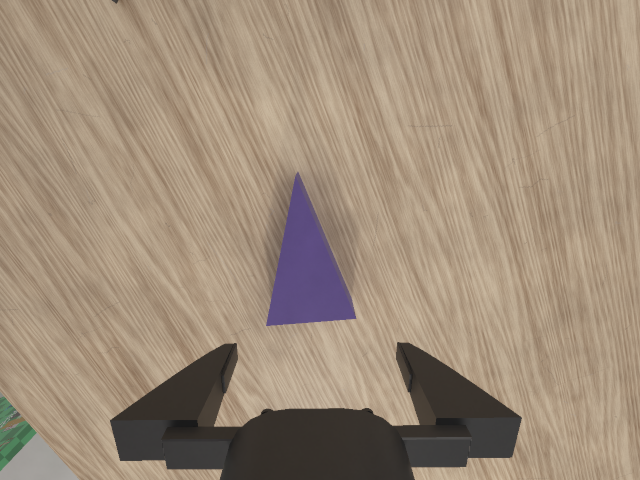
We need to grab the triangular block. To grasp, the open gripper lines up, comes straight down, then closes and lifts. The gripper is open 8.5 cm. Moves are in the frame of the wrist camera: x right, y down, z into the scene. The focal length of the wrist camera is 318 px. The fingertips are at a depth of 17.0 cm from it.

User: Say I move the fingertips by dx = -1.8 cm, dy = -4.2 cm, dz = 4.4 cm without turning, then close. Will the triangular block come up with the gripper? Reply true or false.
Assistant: true
